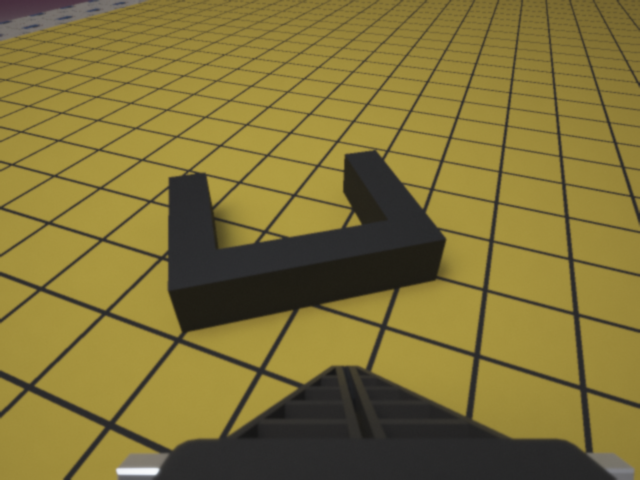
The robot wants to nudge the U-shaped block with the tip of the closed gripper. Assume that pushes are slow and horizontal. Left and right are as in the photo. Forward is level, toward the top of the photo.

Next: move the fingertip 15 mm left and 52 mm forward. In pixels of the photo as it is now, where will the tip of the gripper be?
[306, 272]

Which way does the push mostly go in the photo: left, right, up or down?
up

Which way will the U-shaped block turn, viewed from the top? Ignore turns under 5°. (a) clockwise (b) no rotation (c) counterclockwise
b
